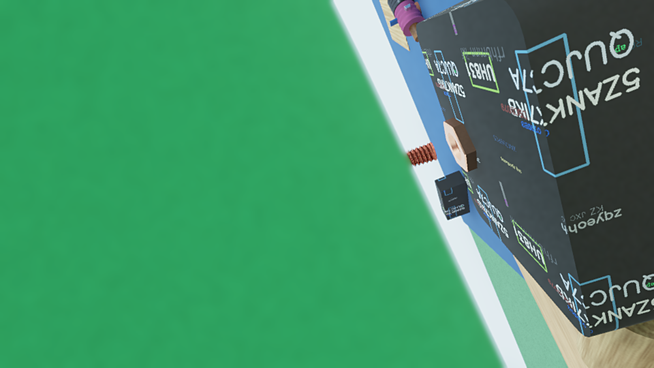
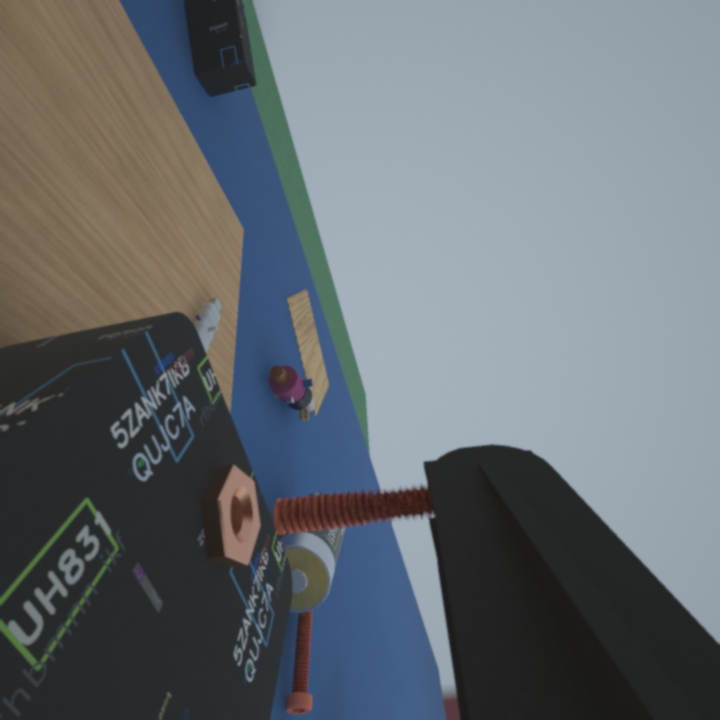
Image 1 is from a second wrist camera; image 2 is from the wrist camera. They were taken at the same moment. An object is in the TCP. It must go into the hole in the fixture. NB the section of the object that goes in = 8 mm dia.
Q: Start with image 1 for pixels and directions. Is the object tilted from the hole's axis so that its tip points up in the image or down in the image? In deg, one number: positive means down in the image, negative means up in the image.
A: 5

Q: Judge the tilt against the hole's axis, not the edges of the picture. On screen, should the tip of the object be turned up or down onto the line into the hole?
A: up

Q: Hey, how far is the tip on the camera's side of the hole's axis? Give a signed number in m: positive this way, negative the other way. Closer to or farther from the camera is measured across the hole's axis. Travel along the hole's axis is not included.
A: 0.0011

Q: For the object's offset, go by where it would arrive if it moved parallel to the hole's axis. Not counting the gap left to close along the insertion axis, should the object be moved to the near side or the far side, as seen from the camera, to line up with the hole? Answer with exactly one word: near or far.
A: far

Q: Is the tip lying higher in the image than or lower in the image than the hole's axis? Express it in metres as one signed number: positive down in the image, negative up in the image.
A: -0.0015

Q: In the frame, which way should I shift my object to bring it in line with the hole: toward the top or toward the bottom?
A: bottom
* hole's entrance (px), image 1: (454, 146)
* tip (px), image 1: (433, 151)
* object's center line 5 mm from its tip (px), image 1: (421, 155)
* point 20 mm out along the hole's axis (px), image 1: (406, 166)
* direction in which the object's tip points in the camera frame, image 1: [0.93, -0.31, -0.19]
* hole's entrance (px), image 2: (242, 514)
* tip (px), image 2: (278, 516)
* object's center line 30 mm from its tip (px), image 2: (412, 502)
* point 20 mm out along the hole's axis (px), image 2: (329, 500)
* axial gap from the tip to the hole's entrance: 0.0079 m
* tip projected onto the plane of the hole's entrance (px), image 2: (244, 521)
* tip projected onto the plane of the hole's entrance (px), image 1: (453, 142)
